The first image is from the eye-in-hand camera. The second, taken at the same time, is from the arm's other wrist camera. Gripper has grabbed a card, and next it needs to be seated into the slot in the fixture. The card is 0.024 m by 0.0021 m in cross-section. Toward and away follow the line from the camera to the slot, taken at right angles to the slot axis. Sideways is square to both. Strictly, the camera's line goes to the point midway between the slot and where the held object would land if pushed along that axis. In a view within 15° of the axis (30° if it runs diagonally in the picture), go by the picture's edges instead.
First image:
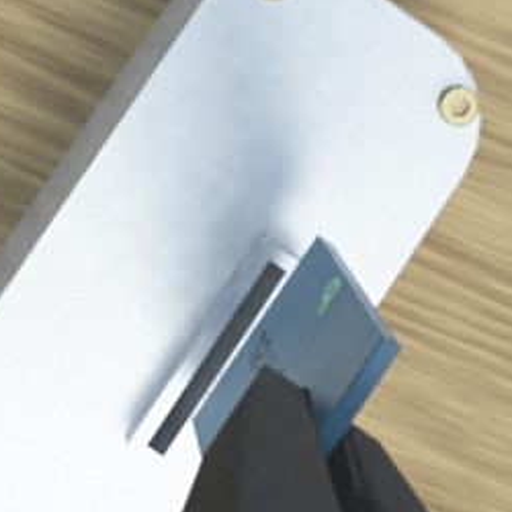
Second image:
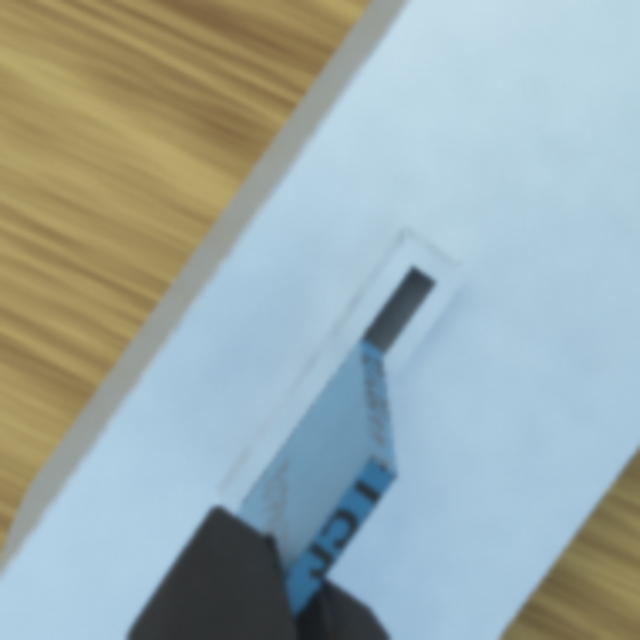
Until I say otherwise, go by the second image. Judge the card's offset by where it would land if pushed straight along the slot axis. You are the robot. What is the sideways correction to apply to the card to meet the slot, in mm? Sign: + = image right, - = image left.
+4.4 mm
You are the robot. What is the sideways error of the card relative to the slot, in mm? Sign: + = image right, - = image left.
-4.4 mm
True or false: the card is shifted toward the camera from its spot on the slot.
False
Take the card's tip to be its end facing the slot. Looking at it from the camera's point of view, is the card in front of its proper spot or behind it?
behind
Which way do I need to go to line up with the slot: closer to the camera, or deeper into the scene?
Closer to the camera.
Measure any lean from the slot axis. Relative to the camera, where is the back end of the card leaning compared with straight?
Toward the camera
